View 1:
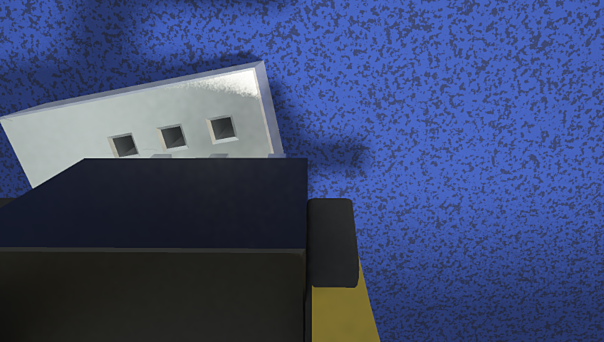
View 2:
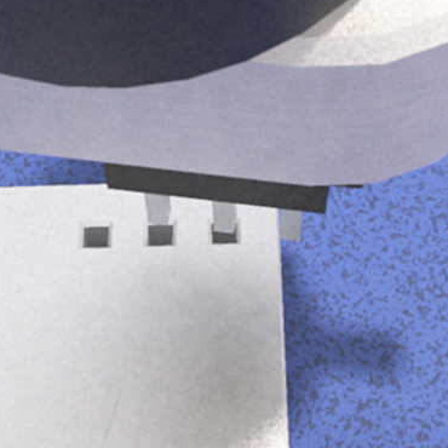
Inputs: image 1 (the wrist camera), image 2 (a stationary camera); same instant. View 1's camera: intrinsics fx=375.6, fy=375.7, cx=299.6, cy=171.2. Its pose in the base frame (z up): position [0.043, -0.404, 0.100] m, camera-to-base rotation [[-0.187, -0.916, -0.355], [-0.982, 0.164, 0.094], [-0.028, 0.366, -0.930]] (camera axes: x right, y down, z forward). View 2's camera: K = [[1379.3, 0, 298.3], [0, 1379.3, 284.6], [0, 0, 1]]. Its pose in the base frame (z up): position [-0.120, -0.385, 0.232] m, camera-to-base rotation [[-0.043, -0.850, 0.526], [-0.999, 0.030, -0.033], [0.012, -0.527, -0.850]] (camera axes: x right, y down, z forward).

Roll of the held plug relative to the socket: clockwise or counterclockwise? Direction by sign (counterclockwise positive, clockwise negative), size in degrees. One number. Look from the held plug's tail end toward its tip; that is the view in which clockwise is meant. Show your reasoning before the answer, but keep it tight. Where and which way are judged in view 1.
Across its tip, its midline runs from [155, 161] to [286, 161]
Matched to the socket, that would run from [158, 172] to [284, 150]
So it's rolled about 10° clockwise
=> -10

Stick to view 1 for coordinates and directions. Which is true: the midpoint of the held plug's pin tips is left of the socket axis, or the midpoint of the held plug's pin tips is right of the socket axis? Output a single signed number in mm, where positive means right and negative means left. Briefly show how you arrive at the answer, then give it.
Tip at [220, 161], socket at [172, 138]
Gap along the axis ≈ 9.2 mm
Pushed straight in, it lands at [229, 148]
Its miss has a component of 56.2 px right
Scale that way ≈ 4.27 px/mm
Offset = 56.2 / 4.27 = 13.2 mm
=> +13.2

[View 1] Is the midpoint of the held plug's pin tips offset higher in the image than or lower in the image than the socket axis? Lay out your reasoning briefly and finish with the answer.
Tip at [220, 161], socket at [172, 138]
Gap along the axis ≈ 9.2 mm
Pushed straight in, it lands at [229, 148]
Its miss has a component of 9.4 px down in the image
Scale that way ≈ 4.15 px/mm
Offset = 9.4 / 4.15 = 2.3 mm
=> lower

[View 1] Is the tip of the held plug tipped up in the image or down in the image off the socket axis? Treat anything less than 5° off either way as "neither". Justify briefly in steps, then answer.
Tip at [220, 161]
30 mm back along its center line: [170, 237]
If it were straight, that would be at [170, 237]
The difference has a component of 0.0 px down in the image
At about 6.45 px/mm, that's 0.0 / 6.45 = 0.0 mm
Its tail end leans asin(0.0 / 30) = 0° that way
=> neither

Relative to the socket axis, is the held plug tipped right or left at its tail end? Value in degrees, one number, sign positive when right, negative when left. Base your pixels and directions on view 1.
0
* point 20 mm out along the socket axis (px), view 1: [134, 169]
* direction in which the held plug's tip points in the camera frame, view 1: [0.03, -0.37, 0.93]
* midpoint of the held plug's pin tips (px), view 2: [225, 223]
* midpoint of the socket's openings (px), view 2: [159, 232]
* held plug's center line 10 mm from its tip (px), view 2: [223, 191]
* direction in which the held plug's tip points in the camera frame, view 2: [-0.01, 0.53, 0.85]
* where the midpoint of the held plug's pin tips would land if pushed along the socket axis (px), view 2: [227, 251]
